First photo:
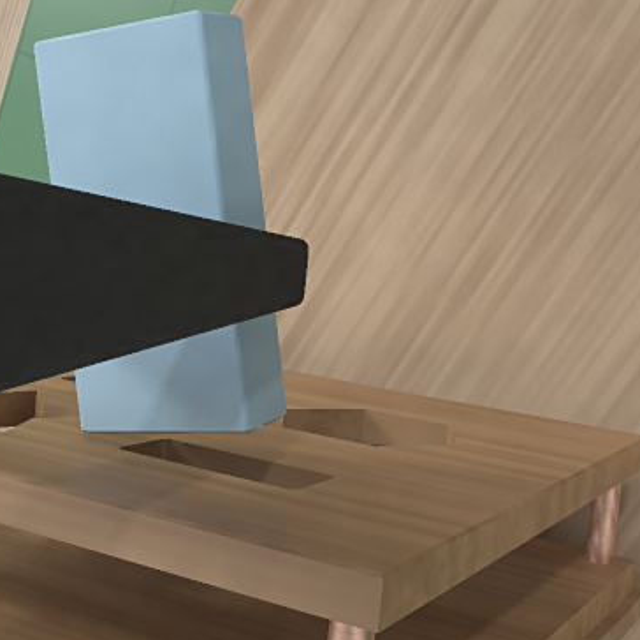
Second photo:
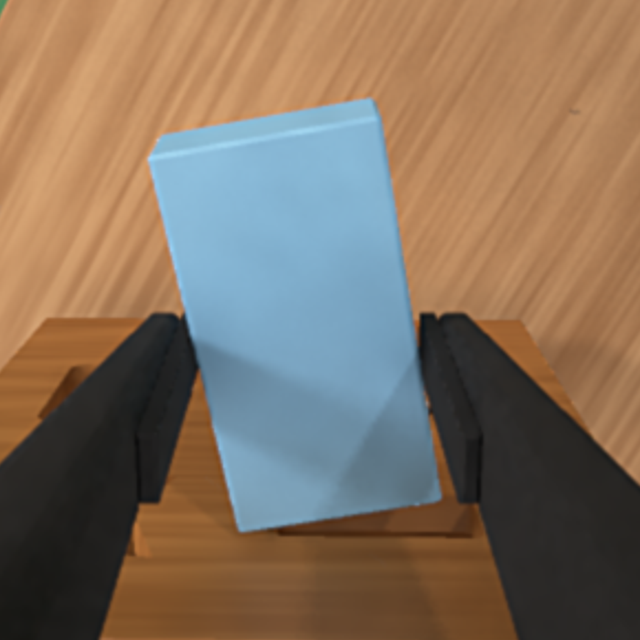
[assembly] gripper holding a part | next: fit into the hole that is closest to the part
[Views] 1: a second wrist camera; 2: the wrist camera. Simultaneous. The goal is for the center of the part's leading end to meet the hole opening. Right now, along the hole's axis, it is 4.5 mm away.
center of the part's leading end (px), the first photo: x=183, y=425
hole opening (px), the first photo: x=225, y=462
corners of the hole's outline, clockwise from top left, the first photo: x=115, y=448, x=165, y=438, x=337, y=476, x=294, y=490
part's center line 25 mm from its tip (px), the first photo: x=161, y=242
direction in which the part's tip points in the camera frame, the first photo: [0.11, 0.99, 0.06]
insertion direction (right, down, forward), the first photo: [-0.11, 0.99, 0.03]
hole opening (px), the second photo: x=377, y=515
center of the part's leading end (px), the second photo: x=338, y=496
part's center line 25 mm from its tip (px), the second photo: x=306, y=336
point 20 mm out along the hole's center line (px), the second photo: x=379, y=382
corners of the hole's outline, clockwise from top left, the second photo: x=277, y=493, x=472, y=495, x=485, y=538, x=273, y=536
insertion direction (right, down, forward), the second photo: [0.00, 0.98, 0.20]
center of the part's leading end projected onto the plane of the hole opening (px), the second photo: x=338, y=525
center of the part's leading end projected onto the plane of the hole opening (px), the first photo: x=180, y=457
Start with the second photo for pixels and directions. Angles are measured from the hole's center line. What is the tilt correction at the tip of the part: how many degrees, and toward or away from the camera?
8° toward the camera
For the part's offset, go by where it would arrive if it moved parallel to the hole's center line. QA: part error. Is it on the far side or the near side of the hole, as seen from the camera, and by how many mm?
Near side, 3.0 mm
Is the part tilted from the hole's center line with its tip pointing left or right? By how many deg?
right, 10°
